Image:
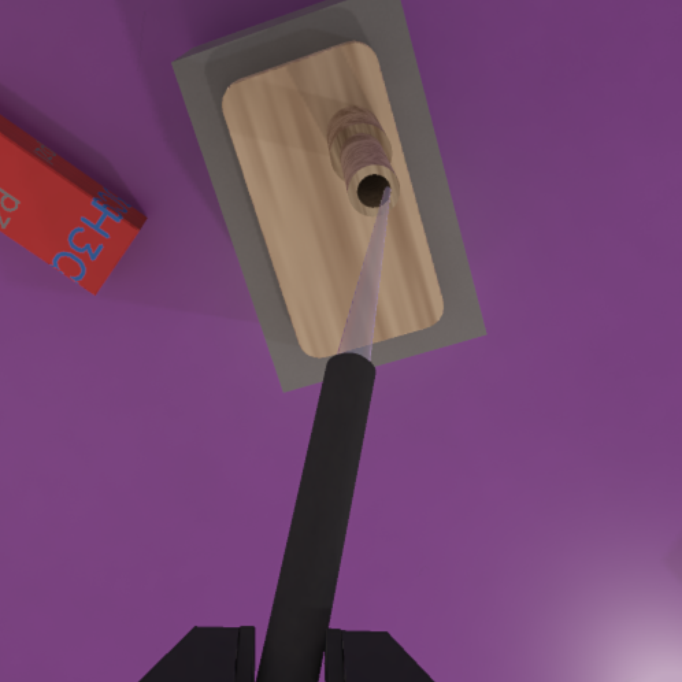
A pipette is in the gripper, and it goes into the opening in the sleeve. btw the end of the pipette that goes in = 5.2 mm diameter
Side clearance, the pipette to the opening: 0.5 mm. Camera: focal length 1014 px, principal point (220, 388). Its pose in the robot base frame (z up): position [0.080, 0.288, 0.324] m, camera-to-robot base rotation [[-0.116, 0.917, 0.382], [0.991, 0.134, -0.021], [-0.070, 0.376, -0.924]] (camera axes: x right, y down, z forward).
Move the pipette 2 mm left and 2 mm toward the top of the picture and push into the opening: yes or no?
No. That move goes the wrong way. Swing the pipette's rear end 10.0° right and 30.3° toward the top of the picture, pivoting on its tip. Move the pipette 2 mm left and 2 mm toward the bottom of the picture. Then slide it straight in.

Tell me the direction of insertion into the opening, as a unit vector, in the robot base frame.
[0.00, 0.00, -1.00]

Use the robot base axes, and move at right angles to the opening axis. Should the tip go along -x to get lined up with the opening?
no

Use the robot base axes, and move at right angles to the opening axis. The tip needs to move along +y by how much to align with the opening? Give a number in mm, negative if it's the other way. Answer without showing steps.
-1

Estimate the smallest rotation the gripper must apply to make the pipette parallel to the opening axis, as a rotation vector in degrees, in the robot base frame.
[-7, -32, 0]
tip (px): (387, 189)
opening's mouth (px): (374, 191)
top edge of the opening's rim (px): (374, 174)
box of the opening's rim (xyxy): [357, 174, 390, 207]
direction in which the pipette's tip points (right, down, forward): [0.23, -0.78, 0.58]
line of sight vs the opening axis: 11.9°

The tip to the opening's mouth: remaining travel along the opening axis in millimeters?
Unclear from nearly end-on: roughly 1 to 21 mm. A look from the side would help.
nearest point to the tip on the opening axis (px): (377, 202)
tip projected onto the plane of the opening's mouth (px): (383, 179)
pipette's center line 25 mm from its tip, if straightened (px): (401, 221)
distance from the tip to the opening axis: 3 mm
